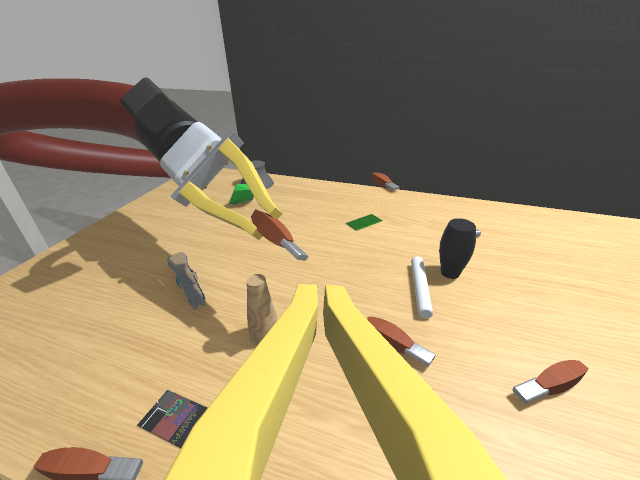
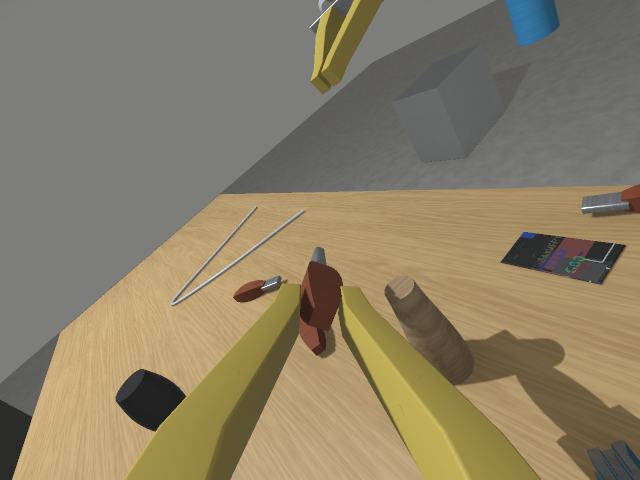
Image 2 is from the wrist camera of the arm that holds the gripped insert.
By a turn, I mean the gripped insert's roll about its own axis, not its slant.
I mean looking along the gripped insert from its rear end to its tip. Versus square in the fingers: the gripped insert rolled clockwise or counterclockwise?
Clockwise
